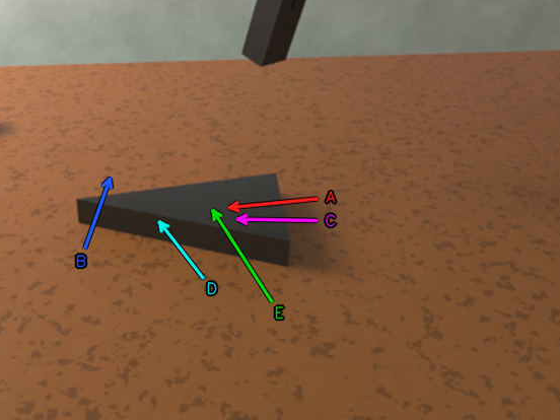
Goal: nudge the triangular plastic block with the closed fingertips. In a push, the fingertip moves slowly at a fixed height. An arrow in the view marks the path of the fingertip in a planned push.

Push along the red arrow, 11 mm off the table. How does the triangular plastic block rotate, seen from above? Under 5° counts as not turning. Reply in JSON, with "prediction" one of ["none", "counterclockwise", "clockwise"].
{"prediction": "none"}
